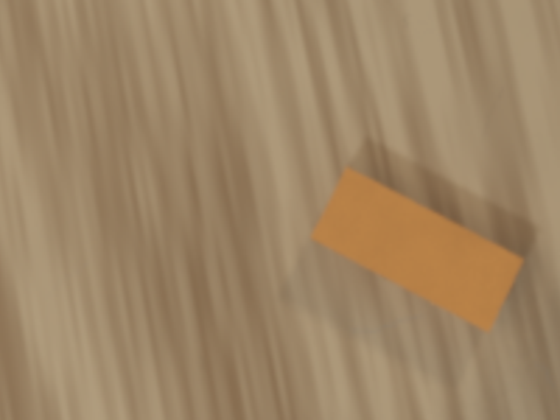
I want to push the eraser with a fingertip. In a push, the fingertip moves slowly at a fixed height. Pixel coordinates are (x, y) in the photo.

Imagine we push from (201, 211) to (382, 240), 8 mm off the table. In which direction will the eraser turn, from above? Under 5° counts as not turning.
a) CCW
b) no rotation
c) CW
b
